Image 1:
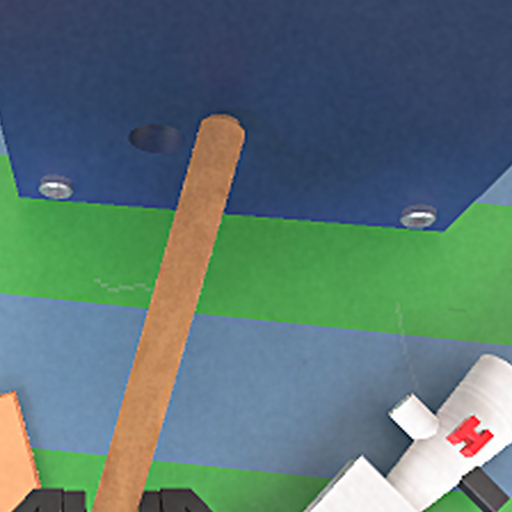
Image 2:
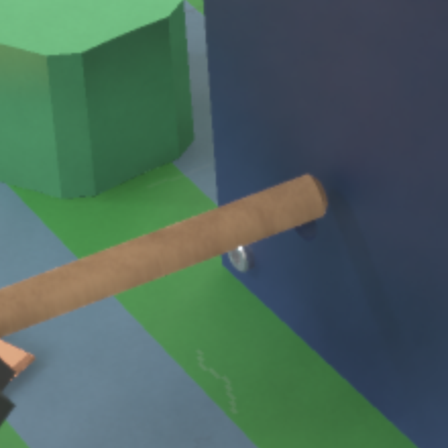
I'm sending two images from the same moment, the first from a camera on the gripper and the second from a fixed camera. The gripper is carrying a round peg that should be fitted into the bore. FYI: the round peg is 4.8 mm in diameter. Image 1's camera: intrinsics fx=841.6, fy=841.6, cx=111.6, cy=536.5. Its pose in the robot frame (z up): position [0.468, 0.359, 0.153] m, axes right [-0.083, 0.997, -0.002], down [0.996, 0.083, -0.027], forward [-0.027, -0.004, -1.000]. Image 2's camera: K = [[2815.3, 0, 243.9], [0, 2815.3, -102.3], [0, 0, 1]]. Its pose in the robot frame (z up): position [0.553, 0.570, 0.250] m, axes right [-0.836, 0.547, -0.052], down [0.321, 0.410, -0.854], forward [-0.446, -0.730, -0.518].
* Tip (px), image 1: [225, 121]
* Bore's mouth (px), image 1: [157, 139]
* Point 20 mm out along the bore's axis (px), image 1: [142, 312]
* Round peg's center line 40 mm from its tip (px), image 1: [120, 489]
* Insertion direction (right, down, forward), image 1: [0.08, -1.00, 0.03]
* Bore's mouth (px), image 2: [299, 213]
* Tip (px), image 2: [321, 192]
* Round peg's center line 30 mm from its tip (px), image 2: [61, 290]
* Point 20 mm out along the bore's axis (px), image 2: [146, 282]
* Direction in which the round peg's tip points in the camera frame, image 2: [0.92, -0.32, 0.25]
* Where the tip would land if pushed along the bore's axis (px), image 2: [332, 187]
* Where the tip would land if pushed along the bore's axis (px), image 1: [226, 107]
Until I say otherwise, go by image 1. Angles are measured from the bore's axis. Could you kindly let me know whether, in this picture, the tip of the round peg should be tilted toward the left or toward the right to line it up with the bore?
The tip should be tilted toward the left.
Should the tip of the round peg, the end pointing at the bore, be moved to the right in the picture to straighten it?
No
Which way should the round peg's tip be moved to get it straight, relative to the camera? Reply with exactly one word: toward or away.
away
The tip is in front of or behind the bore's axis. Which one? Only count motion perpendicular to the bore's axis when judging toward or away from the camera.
In front
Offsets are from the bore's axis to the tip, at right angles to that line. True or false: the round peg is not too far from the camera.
True
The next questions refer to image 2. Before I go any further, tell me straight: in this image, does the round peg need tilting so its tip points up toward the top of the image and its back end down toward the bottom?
Yes
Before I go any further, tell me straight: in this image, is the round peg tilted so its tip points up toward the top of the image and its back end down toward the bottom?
No
